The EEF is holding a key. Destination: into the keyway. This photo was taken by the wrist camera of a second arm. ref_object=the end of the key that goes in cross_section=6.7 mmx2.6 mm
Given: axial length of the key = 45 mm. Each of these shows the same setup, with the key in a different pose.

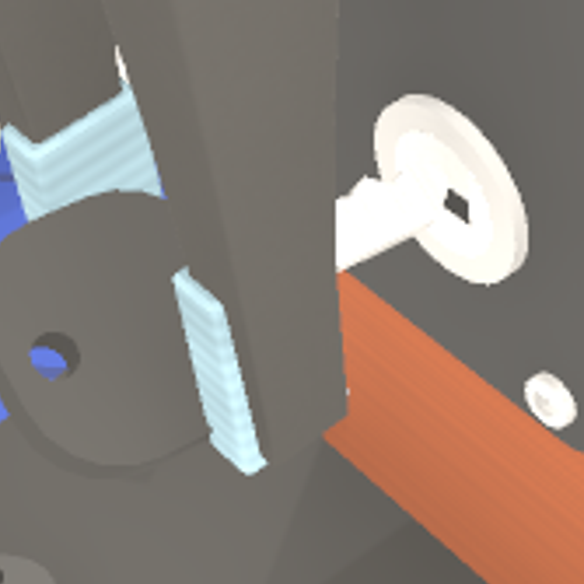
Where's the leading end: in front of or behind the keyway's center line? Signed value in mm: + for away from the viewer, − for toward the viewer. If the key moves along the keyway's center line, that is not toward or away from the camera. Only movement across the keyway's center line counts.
-1.5
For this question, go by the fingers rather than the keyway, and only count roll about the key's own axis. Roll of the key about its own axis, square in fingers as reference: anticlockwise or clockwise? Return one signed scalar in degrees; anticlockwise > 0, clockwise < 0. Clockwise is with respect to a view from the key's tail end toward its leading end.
-32
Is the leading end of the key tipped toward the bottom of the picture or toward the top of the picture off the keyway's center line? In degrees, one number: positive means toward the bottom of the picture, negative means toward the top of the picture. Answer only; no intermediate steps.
6
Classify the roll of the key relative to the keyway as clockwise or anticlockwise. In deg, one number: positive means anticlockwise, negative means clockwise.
-32
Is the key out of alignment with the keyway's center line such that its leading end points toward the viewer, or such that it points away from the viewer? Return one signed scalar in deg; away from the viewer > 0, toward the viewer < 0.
6
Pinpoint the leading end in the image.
(438, 179)
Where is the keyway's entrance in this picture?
(442, 194)

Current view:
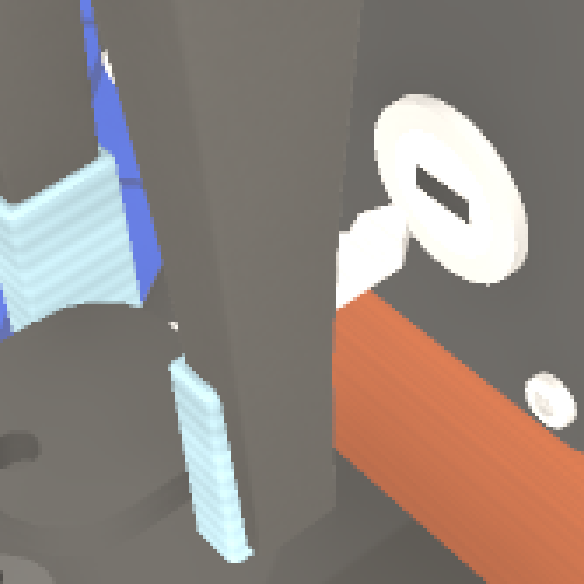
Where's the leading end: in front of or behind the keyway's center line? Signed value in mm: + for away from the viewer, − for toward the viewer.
0.0
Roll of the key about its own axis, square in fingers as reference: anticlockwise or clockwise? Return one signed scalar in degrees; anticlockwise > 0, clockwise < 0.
0
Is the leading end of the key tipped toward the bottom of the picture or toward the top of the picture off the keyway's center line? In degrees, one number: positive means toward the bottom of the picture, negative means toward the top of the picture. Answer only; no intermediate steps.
0
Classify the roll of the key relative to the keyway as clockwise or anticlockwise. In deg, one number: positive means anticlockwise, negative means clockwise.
0
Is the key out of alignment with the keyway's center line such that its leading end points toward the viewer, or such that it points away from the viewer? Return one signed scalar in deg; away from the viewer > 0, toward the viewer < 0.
0
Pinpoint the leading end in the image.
(401, 220)
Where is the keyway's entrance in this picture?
(442, 194)

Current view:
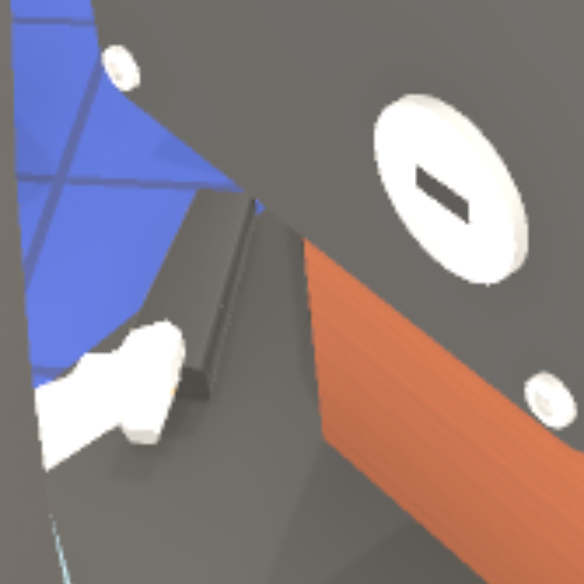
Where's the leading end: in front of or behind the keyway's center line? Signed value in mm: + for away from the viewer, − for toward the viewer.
1.8
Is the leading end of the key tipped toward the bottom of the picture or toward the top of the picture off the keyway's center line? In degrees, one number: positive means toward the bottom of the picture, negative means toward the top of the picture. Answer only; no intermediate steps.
0
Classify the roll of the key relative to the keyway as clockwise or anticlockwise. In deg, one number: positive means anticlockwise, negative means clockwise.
0
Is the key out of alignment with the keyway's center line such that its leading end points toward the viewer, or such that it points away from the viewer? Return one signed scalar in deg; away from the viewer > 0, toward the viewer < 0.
-1
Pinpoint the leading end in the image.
(176, 337)
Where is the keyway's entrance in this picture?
(442, 194)

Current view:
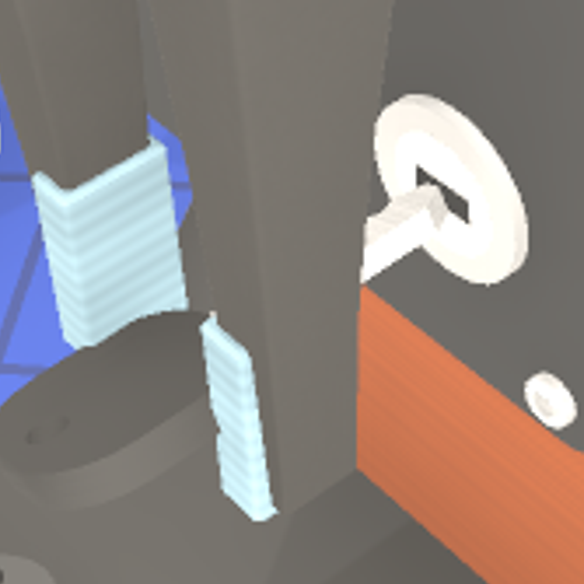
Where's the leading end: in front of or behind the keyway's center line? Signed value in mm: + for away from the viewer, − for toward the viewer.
0.0
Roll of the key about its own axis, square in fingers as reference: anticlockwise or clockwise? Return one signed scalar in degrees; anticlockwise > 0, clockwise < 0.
26
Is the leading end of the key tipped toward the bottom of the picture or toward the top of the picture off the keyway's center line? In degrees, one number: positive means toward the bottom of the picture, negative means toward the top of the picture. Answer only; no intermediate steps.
-1
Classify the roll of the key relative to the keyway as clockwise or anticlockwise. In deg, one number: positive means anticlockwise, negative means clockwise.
26
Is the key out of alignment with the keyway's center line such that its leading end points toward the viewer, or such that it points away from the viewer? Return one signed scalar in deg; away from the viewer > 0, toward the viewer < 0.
-5
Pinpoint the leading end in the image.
(437, 197)
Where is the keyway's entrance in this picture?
(442, 194)

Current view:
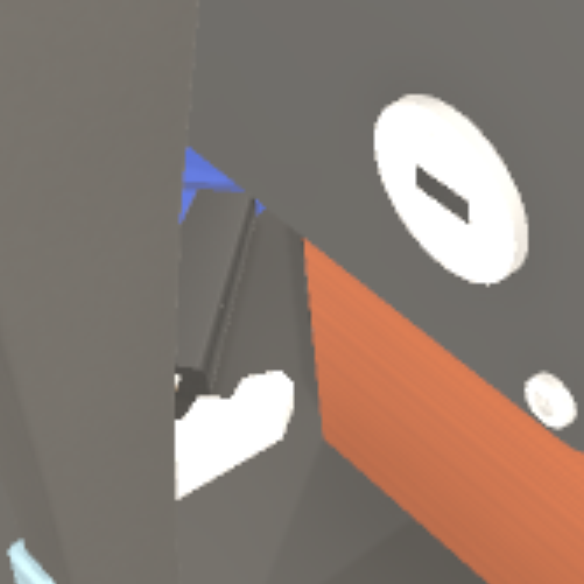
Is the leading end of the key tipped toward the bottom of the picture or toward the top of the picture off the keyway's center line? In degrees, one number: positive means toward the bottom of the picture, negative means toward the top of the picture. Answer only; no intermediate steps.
4
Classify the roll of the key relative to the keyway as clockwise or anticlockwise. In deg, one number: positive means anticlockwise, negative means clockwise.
-4
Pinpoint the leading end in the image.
(287, 387)
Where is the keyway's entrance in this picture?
(442, 194)

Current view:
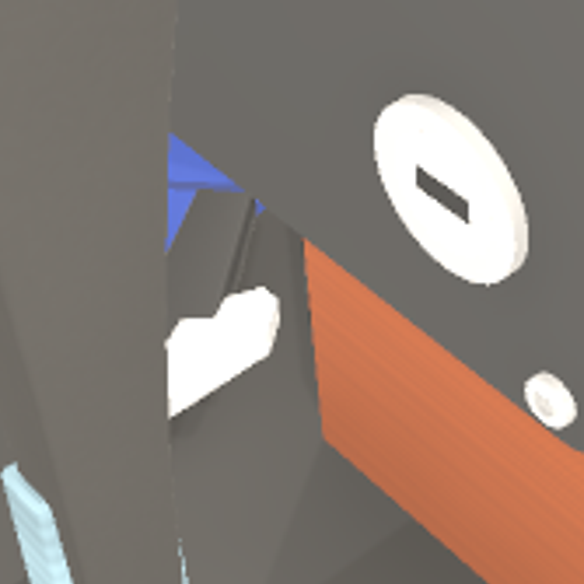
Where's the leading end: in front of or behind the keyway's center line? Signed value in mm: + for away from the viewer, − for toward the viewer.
-0.1
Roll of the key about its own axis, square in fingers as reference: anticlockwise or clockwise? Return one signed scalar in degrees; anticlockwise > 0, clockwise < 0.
0
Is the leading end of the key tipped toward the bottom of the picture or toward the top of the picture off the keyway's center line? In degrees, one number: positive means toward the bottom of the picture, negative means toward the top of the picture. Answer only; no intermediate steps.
0
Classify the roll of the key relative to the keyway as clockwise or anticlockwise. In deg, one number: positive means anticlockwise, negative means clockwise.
0
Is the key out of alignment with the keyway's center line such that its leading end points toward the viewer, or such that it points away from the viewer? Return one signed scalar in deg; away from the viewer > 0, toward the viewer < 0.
0
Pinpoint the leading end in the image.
(271, 303)
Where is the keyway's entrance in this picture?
(442, 194)
